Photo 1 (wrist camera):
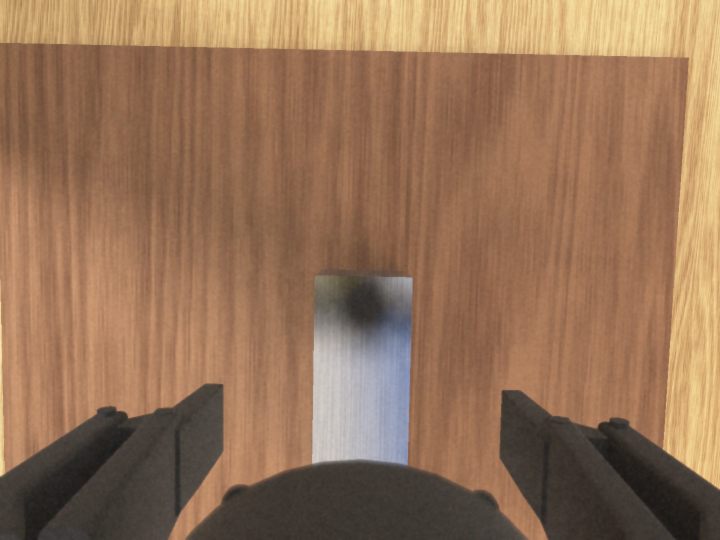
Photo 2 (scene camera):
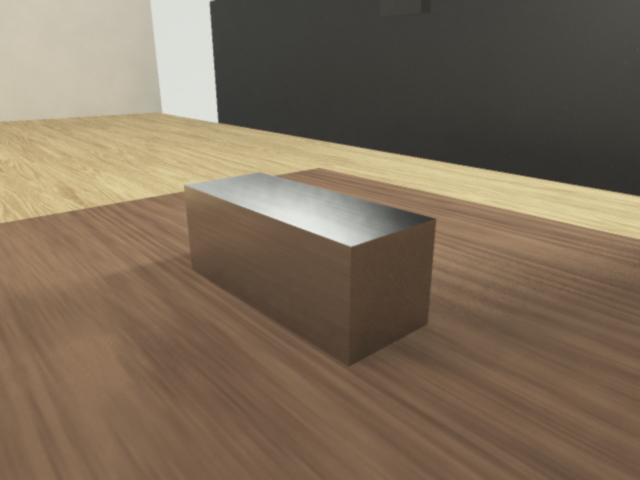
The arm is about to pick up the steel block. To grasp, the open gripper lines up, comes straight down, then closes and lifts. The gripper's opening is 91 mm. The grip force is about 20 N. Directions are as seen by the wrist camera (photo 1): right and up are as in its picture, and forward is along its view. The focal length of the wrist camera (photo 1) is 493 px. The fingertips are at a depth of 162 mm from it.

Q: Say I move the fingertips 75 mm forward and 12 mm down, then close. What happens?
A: The fingers miss it, and close on air.

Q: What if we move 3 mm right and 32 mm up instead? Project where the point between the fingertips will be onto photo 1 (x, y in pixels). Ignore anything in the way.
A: (370, 323)

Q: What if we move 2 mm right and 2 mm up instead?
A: (368, 416)
